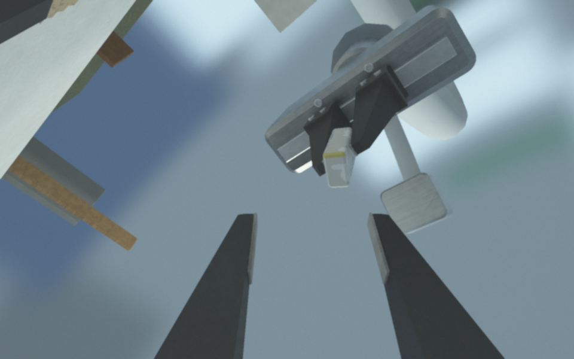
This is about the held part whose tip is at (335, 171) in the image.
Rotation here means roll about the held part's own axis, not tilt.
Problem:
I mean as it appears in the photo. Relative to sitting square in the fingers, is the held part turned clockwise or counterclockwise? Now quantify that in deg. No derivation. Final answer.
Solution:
27° clockwise

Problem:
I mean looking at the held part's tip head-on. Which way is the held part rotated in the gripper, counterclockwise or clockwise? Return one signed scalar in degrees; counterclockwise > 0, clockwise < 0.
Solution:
-27
